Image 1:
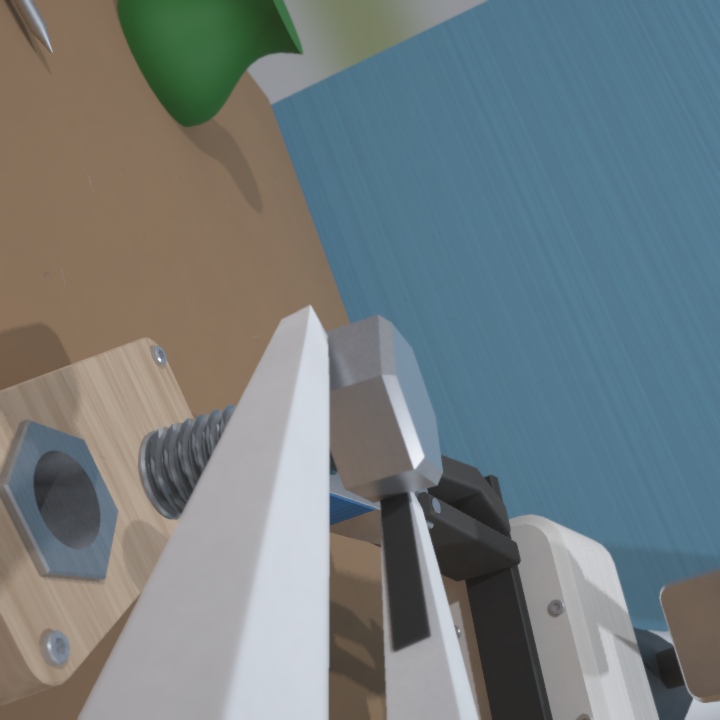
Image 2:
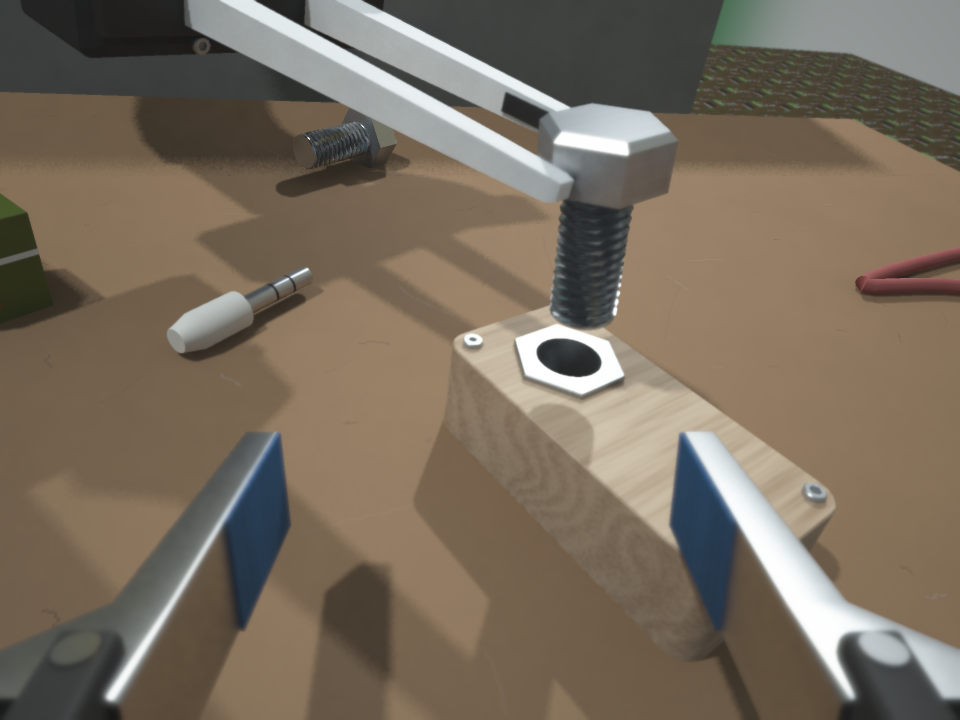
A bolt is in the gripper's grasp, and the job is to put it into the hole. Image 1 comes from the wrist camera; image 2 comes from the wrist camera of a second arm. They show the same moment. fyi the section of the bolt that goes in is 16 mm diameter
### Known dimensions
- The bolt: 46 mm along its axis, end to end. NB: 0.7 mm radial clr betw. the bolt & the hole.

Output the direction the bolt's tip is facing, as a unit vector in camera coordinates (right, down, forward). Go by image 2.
[-0.03, 0.81, 0.59]

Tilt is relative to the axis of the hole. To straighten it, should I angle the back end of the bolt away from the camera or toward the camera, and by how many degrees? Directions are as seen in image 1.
Away from the camera, 3 degrees

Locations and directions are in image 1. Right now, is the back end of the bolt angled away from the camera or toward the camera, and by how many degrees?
Toward the camera, 3 degrees

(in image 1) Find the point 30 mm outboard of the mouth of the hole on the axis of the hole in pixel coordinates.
(225, 435)

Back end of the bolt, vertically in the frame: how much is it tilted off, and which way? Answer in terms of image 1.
5°, down

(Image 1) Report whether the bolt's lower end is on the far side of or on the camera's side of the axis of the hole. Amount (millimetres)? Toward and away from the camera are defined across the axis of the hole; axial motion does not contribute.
3.2 mm to the far side

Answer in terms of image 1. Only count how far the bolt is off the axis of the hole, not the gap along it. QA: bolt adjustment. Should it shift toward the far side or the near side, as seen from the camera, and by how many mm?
Near side, 3.2 mm

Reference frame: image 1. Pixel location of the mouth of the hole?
(68, 499)

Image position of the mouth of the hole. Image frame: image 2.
(568, 356)

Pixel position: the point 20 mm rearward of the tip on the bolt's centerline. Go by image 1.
(269, 443)

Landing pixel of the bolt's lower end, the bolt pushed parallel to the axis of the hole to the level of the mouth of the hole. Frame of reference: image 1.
(83, 507)

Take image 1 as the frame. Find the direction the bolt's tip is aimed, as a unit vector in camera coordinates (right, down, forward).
[-0.93, 0.30, 0.22]

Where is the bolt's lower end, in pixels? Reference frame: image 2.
(581, 313)

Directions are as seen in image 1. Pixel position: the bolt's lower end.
(162, 475)

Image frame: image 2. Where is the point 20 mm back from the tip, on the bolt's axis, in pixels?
(592, 237)

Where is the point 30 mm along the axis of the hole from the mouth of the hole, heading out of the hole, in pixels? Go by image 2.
(594, 253)

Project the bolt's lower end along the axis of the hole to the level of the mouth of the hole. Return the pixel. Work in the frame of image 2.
(569, 365)

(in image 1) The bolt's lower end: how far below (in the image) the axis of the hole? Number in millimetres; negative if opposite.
+2.2

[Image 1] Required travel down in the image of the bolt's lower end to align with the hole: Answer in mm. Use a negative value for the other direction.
-2.2

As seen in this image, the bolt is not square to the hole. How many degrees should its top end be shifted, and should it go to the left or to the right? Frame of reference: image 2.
5 degrees, to the right

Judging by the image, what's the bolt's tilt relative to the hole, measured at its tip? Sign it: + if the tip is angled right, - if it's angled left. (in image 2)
5°
